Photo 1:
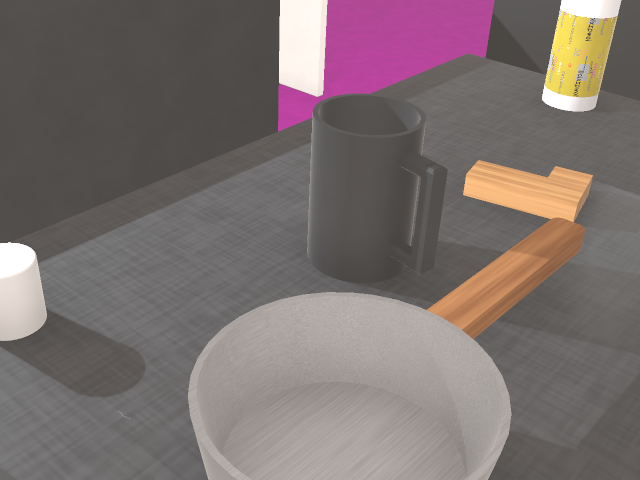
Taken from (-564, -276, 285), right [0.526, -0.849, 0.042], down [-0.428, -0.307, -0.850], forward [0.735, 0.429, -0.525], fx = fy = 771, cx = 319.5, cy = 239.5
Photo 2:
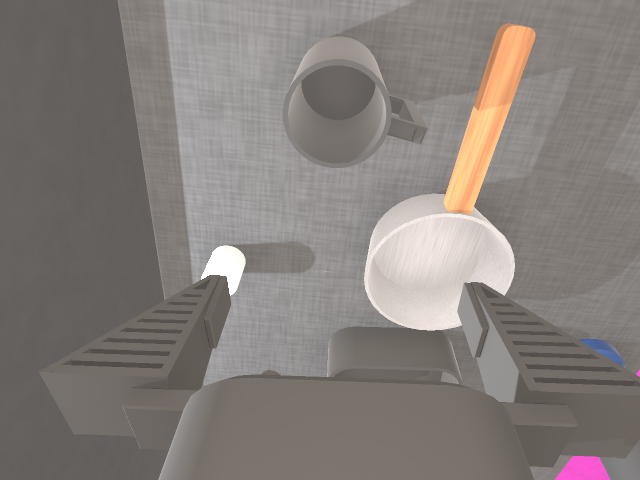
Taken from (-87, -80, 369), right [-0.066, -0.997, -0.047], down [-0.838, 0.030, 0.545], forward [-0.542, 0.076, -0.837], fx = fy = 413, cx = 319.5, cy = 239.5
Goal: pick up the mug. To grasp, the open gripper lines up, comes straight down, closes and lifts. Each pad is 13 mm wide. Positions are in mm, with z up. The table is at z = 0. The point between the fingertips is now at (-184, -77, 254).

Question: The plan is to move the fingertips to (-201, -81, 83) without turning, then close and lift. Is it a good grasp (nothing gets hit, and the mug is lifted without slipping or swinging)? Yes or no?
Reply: No

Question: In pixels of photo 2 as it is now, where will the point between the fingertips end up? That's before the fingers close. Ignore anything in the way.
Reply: (349, 157)

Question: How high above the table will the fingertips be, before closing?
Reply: 83 mm
